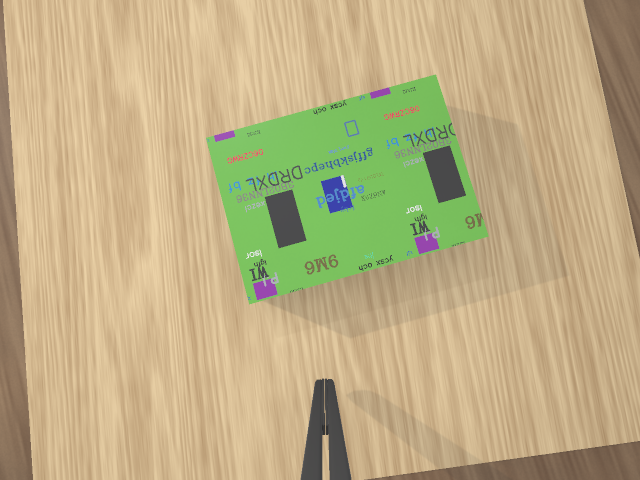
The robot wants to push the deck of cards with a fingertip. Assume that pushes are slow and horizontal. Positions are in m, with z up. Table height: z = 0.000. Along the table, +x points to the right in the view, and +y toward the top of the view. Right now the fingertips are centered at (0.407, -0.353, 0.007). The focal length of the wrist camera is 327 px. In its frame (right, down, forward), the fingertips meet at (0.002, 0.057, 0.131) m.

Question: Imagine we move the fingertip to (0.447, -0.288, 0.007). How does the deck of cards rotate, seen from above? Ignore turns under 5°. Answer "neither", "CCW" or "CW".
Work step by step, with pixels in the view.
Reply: The push goes from (324, 383) to (420, 222).
In the view, it goes mostly up.
The center of mass is at (343, 191).
The push's line passes right of the center of mass.
Pushing up, right of the center of mass, turns it counterclockwise.
Answer: CCW

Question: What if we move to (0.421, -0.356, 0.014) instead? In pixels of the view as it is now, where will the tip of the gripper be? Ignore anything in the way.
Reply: (361, 398)
